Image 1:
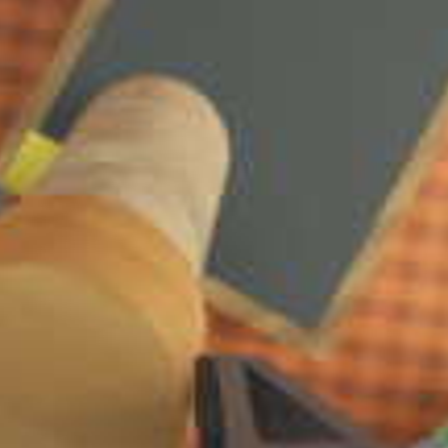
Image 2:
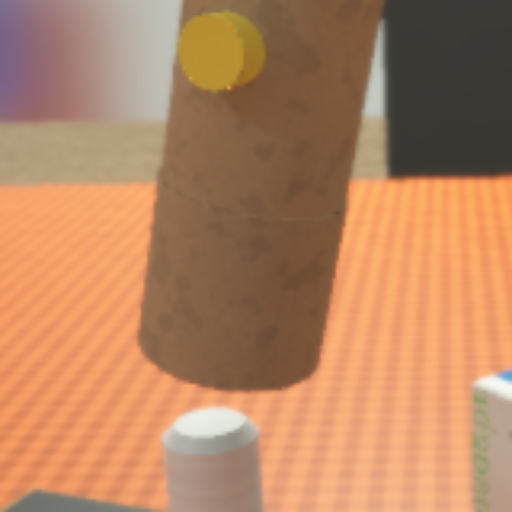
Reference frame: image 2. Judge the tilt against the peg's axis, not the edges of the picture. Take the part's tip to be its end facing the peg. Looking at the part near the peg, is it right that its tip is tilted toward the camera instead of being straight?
No
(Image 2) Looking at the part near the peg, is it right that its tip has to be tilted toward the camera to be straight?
Yes
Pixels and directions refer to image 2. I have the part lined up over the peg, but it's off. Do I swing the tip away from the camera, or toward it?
Toward the camera.
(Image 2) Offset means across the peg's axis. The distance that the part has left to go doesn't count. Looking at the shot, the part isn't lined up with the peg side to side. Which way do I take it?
Left
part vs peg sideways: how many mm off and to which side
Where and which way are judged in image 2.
2.9 mm, right
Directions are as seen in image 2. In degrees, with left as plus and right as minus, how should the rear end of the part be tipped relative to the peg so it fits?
+11.7°
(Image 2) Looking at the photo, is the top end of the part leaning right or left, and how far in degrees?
Right, 11.7°
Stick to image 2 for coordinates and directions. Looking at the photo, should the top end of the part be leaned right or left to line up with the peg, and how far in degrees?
Left, 11.7°
